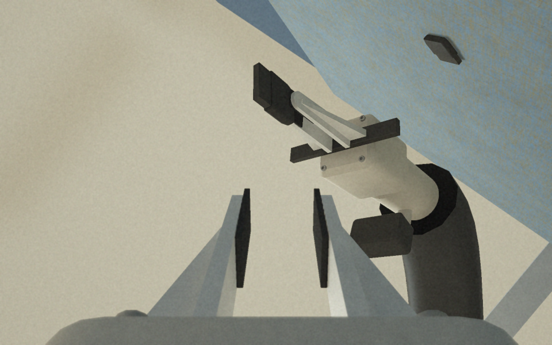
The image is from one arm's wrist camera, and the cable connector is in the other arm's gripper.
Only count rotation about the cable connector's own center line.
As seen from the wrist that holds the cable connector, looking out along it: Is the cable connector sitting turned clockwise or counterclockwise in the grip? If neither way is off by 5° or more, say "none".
clockwise
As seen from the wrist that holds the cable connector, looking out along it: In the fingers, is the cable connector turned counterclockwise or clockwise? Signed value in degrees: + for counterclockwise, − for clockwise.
-9
